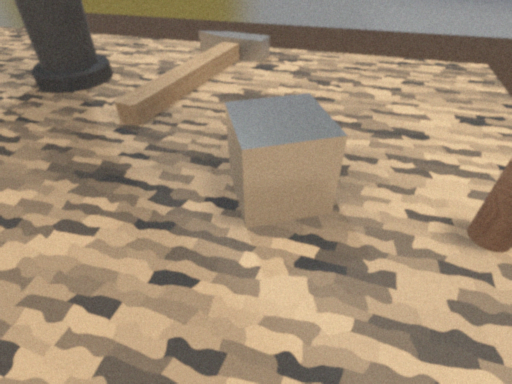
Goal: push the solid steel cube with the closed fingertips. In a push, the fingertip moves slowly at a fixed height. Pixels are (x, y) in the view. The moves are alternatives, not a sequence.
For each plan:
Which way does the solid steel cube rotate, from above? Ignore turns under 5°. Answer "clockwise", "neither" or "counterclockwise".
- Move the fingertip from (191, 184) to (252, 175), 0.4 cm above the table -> clockwise
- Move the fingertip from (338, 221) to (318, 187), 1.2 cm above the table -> counterclockwise
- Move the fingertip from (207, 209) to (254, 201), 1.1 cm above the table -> counterclockwise
